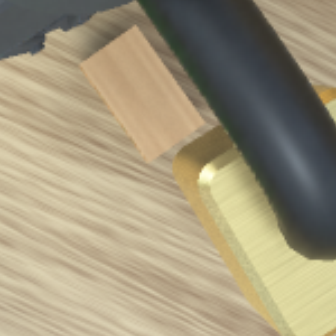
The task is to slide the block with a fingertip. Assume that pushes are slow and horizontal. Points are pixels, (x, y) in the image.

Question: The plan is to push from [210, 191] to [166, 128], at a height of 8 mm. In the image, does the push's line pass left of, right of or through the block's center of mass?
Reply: Through it

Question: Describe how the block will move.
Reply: It slides along with almost no turn.
